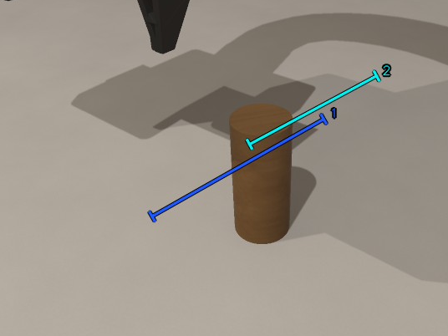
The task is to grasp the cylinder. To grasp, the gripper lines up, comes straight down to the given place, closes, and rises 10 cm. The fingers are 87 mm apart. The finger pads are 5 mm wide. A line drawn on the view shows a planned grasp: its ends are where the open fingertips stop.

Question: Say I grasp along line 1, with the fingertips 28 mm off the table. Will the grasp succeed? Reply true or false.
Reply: true
